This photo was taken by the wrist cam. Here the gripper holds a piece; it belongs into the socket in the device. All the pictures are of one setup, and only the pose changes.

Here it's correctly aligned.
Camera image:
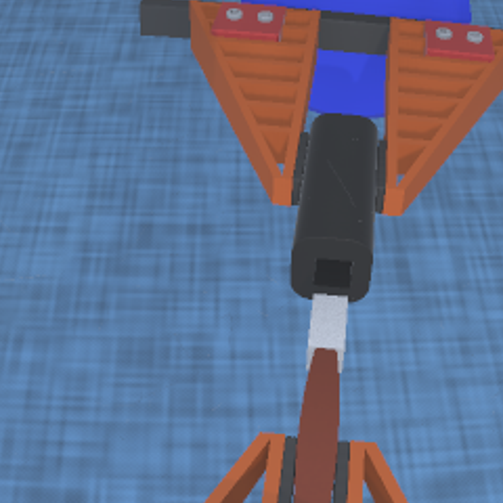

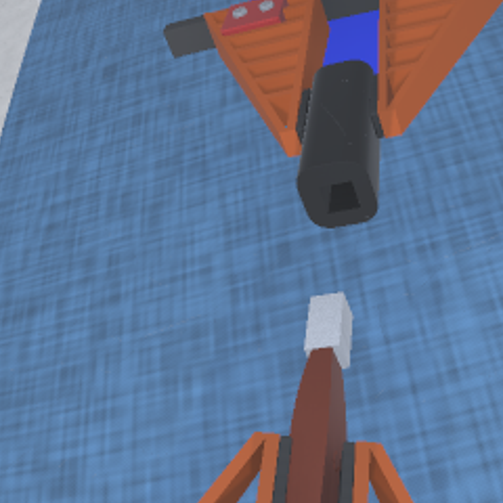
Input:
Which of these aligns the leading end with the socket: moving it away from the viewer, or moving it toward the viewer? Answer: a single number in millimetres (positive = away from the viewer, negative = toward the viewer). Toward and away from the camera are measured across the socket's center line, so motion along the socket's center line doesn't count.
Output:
-1

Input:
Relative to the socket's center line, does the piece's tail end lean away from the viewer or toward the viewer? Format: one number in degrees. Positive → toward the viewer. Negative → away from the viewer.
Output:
-1
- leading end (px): (331, 305)
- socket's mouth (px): (339, 197)
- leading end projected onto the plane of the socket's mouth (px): (341, 202)
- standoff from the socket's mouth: 29 mm

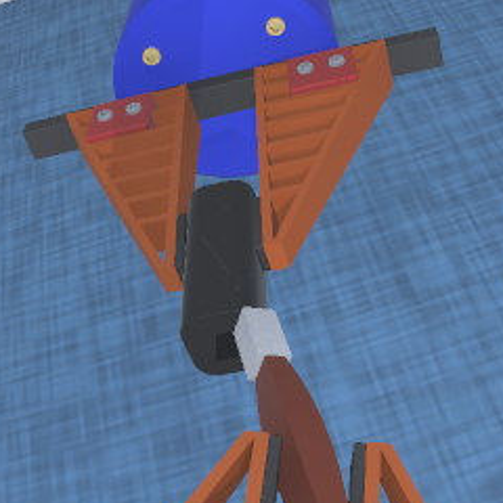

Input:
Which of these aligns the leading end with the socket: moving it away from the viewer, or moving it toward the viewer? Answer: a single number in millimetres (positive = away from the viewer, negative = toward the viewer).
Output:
+8

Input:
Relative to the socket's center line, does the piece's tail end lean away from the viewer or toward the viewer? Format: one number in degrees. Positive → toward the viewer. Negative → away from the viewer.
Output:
+3
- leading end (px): (253, 320)
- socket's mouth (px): (228, 346)
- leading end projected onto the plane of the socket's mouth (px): (253, 313)
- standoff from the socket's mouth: 2 mm

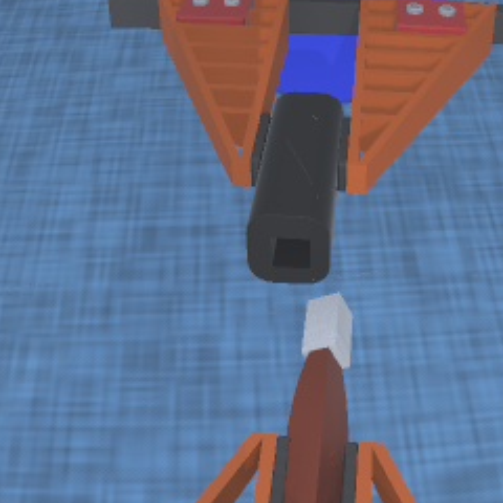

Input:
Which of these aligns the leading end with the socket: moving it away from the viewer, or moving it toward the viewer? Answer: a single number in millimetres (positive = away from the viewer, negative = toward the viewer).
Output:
-6

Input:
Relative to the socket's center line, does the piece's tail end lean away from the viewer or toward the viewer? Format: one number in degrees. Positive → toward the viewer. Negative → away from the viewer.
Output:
0
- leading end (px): (330, 307)
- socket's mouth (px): (290, 253)
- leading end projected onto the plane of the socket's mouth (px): (332, 283)
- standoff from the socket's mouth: 6 mm

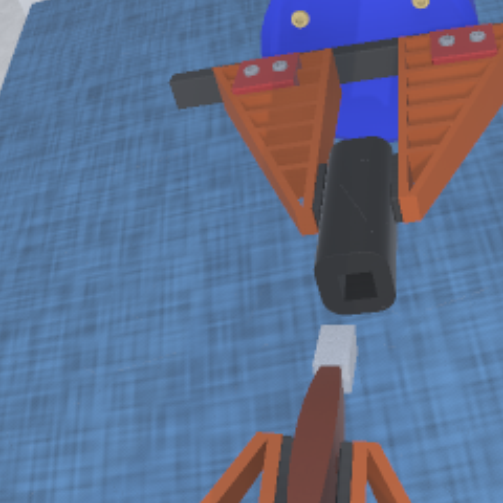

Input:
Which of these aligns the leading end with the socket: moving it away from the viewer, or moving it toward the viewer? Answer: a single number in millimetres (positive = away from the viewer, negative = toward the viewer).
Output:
+1

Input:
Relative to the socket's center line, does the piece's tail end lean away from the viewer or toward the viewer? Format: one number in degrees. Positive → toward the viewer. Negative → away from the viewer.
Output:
+11
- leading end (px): (339, 337)
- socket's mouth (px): (357, 286)
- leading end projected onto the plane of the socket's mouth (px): (344, 280)
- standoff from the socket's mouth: 15 mm

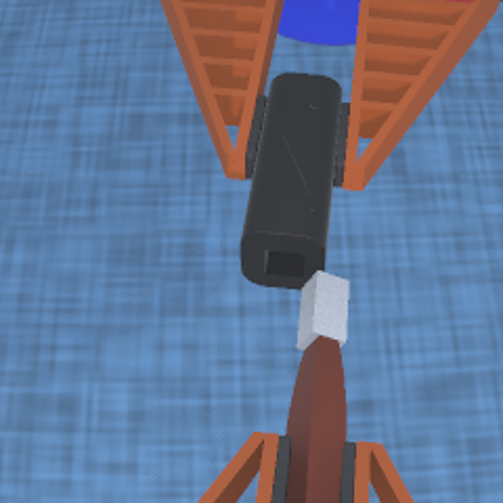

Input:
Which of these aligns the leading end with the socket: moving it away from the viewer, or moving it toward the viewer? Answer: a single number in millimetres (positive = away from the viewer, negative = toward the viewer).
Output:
+1

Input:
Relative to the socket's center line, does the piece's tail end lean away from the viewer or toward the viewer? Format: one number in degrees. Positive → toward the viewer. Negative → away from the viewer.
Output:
0
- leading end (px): (325, 283)
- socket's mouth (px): (284, 264)
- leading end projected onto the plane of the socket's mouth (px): (327, 266)
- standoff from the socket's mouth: 4 mm

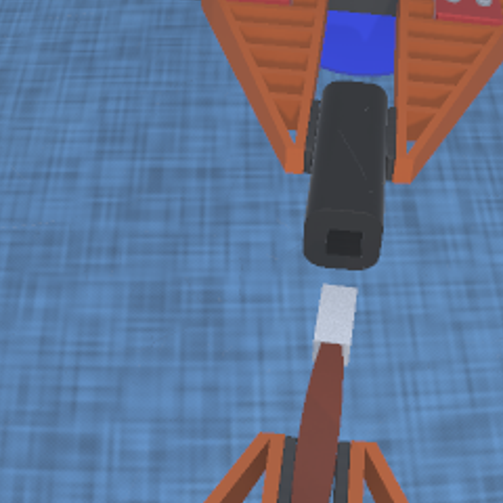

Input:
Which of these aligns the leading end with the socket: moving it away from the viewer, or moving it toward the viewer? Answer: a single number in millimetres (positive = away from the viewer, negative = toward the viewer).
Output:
+3

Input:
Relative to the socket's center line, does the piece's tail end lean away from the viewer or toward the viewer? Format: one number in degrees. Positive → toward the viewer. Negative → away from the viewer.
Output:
0
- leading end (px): (339, 296)
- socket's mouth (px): (344, 243)
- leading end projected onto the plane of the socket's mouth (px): (344, 231)
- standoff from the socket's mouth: 16 mm

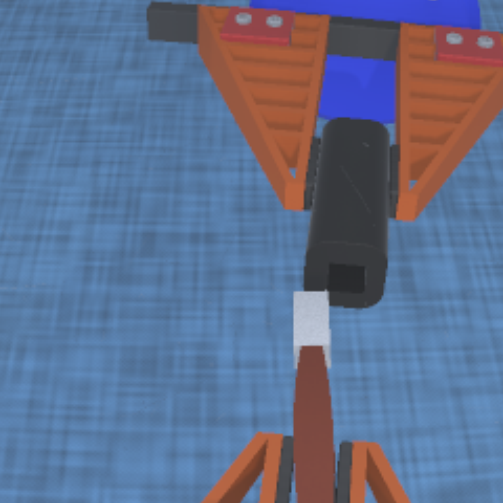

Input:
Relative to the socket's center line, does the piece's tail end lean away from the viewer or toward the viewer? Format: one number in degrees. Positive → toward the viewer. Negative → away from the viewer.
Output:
-2
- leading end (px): (311, 302)
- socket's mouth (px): (346, 278)
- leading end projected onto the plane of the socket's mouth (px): (314, 276)
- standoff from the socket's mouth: 7 mm
